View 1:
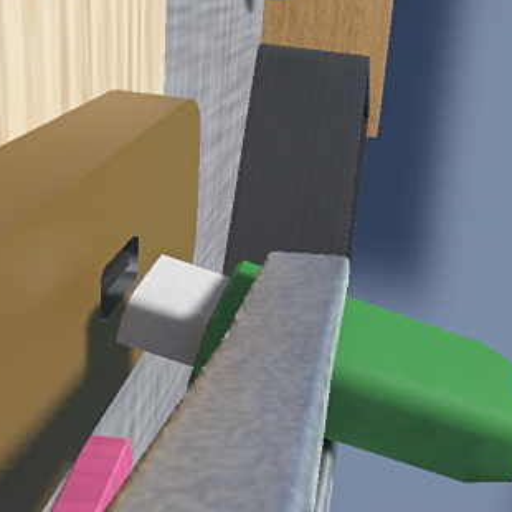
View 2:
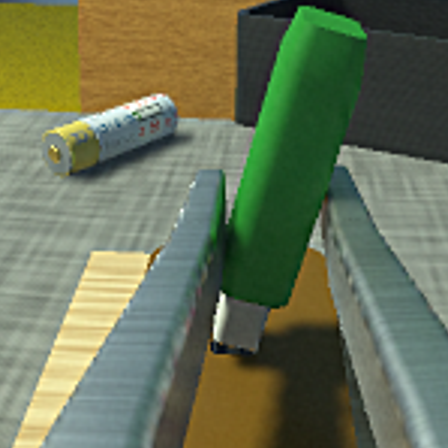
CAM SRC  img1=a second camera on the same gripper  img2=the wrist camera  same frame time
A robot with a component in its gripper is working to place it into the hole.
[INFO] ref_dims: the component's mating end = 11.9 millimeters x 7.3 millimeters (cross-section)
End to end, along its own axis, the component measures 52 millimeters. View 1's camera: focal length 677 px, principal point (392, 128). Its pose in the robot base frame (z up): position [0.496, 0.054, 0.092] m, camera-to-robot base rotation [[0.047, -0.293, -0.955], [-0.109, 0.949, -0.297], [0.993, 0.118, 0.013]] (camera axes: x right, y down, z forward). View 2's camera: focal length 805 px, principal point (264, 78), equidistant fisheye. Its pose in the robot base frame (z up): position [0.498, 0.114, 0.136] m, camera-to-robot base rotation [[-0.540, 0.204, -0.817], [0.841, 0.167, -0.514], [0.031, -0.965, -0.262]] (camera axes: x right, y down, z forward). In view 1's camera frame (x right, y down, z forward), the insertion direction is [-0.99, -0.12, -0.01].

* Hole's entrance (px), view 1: (120, 275)
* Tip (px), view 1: (139, 295)
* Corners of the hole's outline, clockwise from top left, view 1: (138, 230), (137, 278), (100, 325), (100, 271)
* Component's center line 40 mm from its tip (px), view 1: (431, 393)
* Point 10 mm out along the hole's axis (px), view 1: (196, 284)
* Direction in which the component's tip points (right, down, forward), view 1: [-0.93, -0.35, -0.09]
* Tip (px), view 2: (235, 327)
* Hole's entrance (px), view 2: (234, 334)
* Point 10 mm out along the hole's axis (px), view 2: (235, 283)
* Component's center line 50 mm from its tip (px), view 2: (328, 34)
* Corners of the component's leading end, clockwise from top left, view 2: (216, 303), (257, 314), (257, 353), (212, 342)
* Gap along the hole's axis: 4 mm
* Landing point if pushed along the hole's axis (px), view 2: (235, 347)
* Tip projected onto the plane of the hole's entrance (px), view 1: (108, 292)
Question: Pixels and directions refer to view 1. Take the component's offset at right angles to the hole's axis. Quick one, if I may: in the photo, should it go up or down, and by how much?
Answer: Up, 2 mm
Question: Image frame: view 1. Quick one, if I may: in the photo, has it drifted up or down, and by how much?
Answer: Down, 2 mm
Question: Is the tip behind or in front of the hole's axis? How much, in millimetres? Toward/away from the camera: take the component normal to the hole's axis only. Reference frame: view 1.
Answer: In front, 3 mm
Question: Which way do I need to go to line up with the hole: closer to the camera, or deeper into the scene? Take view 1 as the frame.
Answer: Deeper into the scene.
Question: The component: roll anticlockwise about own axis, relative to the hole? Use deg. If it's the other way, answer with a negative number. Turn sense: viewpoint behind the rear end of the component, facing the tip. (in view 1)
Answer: 0
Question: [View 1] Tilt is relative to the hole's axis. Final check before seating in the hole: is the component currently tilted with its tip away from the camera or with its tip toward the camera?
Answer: It is tilted with its tip 8° toward the camera.
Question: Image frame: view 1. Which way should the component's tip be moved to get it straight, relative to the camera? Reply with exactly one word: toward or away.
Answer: away
